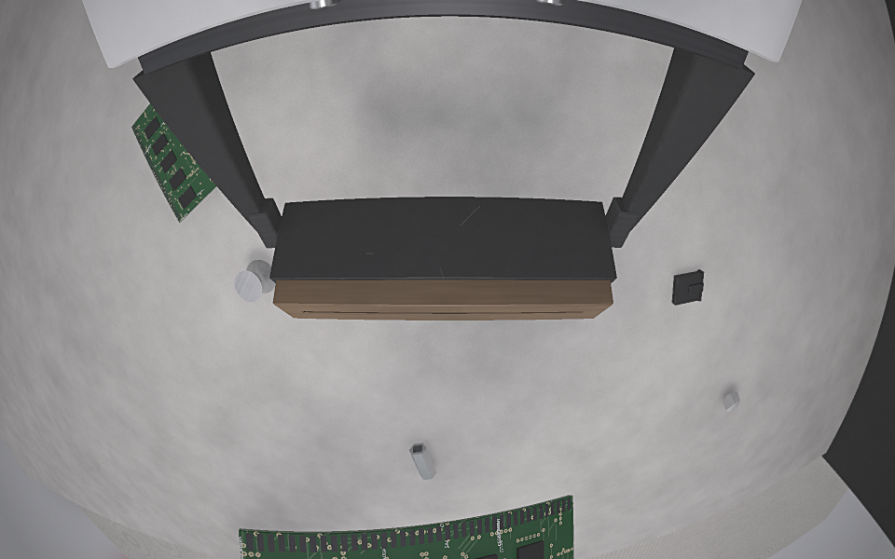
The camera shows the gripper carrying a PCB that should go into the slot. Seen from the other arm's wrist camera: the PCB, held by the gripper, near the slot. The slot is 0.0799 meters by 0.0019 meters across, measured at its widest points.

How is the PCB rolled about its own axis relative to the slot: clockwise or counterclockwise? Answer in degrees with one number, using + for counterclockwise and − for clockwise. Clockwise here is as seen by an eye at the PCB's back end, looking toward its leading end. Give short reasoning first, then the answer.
Across its leading end, its midline runs from (248, 529) to (566, 496)
Matched to the slot, that would run from (269, 510) to (607, 505)
So it's rolled about 28° clockwise
=> -28
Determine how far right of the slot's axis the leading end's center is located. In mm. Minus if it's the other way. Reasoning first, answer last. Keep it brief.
Leading end at (436, 523), slot at (442, 313)
Gap along the axis ≈ 51.2 mm
Pushed straight in, it lands at (437, 293)
Its miss has a component of 5.0 px left
Scale that way ≈ 4.01 px/mm
Offset = 5.0 / 4.01 = 1.2 mm
=> -1.2
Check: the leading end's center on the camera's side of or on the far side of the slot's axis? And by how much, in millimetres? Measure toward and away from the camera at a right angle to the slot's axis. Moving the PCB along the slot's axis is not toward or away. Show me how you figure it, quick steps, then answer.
Leading end at (436, 523), slot at (442, 313)
Gap along the axis ≈ 51.2 mm
Pushed straight in, it lands at (437, 293)
Its miss has a component of 20.1 px towards the camera
Scale that way ≈ 1.16 px/mm
Offset = 20.1 / 1.16 = 17.3 mm
=> 17.3 mm to the camera's side
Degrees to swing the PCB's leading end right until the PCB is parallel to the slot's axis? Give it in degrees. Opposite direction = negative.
2
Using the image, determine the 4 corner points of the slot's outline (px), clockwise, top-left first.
(306, 311), (579, 311), (577, 313), (309, 313)
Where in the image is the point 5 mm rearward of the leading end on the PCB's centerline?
(436, 544)
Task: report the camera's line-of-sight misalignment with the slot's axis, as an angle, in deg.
75
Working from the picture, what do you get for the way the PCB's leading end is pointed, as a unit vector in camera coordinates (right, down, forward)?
[-0.03, -0.92, 0.38]
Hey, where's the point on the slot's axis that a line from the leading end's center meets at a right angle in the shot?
(441, 504)
